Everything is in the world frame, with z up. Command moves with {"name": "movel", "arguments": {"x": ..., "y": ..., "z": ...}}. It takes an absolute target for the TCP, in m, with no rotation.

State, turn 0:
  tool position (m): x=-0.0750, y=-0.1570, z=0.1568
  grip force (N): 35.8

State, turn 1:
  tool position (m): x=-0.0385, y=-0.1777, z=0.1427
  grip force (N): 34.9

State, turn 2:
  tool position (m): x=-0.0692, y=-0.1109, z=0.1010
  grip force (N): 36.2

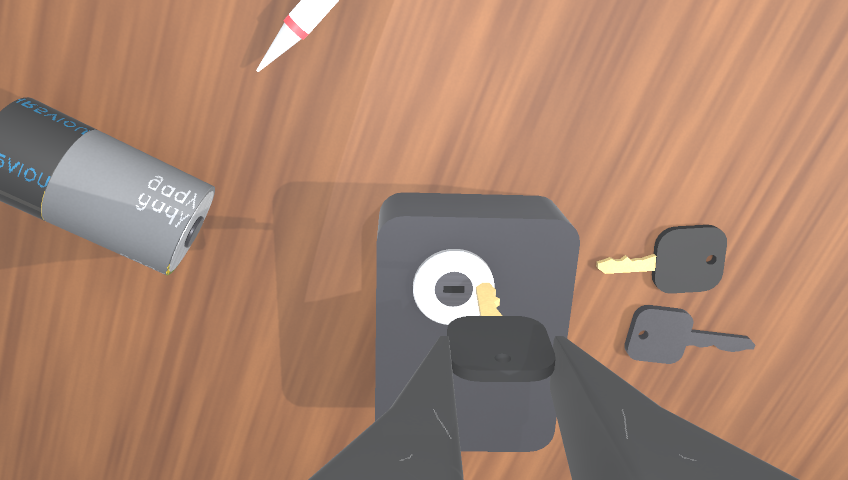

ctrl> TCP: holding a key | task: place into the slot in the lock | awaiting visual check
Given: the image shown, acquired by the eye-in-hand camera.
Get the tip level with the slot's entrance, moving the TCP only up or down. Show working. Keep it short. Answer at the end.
Now at x=-0.0692, y=-0.1109, z=0.1010
Move by x=0.0000, y=0.0000, z=-0.0095
x: -0.0692 + 0.0000 = -0.0692
y: -0.1109 + 0.0000 = -0.1109
z: 0.1010 - 0.0095 = 0.0915
Answer: {"name": "movel", "arguments": {"x": -0.0692, "y": -0.1109, "z": 0.0915}}

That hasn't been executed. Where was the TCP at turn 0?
x=-0.0750, y=-0.1570, z=0.1568

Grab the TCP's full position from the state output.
x=-0.0692, y=-0.1109, z=0.1010

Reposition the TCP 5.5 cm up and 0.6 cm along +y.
{"name": "movel", "arguments": {"x": -0.0692, "y": -0.1049, "z": 0.1560}}
